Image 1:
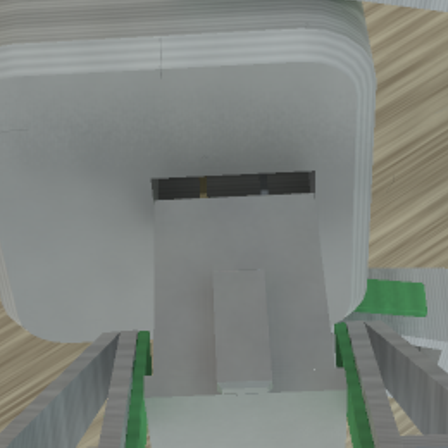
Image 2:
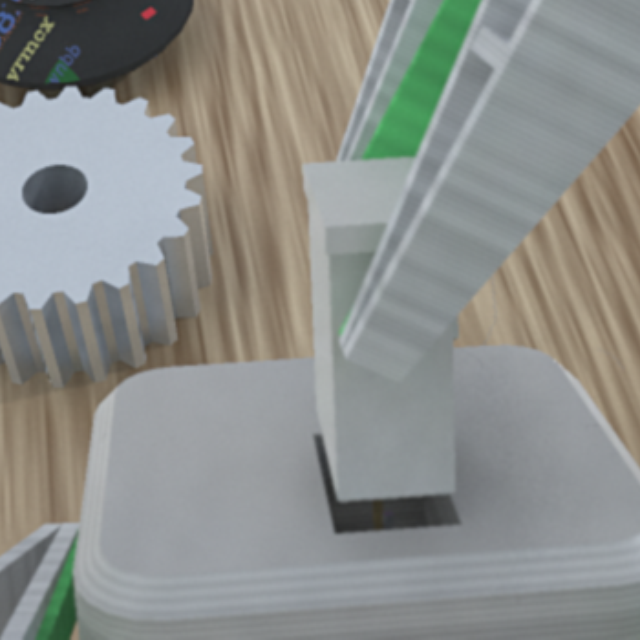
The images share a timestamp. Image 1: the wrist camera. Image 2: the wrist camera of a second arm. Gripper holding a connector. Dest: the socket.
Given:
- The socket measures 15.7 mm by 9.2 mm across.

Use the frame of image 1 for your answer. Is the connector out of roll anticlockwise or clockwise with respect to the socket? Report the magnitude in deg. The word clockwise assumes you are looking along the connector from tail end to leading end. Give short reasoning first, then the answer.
Across its leading end, its midline runs from (157, 227) to (313, 219)
Matched to the socket, that would run from (157, 227) to (313, 219)
So it's rolled about 0°
=> 0°
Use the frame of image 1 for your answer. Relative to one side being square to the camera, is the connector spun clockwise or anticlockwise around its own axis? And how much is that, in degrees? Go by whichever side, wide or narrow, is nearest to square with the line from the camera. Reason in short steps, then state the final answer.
Across its leading end, its midline runs from (157, 227) to (313, 219)
Square to the camera, that would run from (157, 227) to (313, 219)
So it's rolled about 0°
=> 0°
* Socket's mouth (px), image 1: (234, 206)
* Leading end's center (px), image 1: (235, 223)
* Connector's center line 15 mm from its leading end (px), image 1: (243, 360)
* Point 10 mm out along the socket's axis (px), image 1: (239, 291)
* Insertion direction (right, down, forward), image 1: [0.00, -0.63, 0.78]
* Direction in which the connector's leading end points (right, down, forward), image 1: [0.00, -0.63, 0.78]
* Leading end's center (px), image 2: (381, 451)
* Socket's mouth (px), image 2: (382, 476)
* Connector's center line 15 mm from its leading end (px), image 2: (375, 266)
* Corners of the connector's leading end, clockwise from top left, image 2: (316, 412), (418, 405), (455, 495), (337, 504)
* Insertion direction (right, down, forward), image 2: [0.05, 0.97, 0.22]
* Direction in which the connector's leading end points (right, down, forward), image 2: [0.05, 0.97, 0.22]
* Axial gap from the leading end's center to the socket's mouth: 2.1 mm
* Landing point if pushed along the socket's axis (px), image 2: (382, 476)
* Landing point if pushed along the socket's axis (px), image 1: (234, 206)
